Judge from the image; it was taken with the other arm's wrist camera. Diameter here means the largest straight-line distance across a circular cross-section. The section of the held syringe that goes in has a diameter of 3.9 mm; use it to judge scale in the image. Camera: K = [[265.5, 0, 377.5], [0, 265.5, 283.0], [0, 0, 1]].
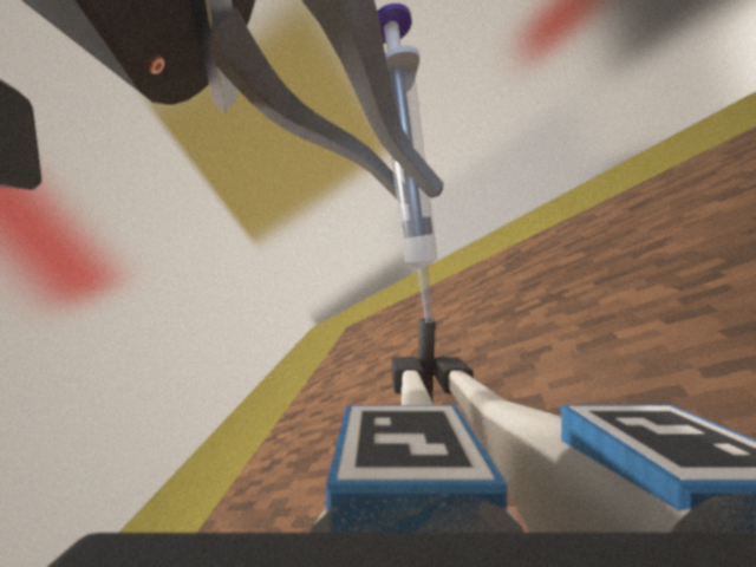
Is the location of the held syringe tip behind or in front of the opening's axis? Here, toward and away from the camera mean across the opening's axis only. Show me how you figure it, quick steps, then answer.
Tip at (429, 321), opening at (427, 320)
Gap along the axis ≈ 2.2 mm
Pushed straight in, it lands at (429, 326)
Its miss has a component of 6.7 px toward the viewer
Scale that way ≈ 0.73 px/mm
Offset = 6.7 / 0.73 = 9.2 mm
So: In front
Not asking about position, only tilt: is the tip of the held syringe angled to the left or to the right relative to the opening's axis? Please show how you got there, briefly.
Tip at (429, 321)
50 mm back along its center line: (411, 184)
If it were straight, that would be at (434, 182)
The difference has a component of 22.6 px to the left
At about 2.9 px/mm, that's 22.6 / 2.9 = 7.8 mm
Its tail end leans asin(7.8 / 50) = 9° that way, so its tip points to the right
So: Right
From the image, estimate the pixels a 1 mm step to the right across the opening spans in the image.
2.5
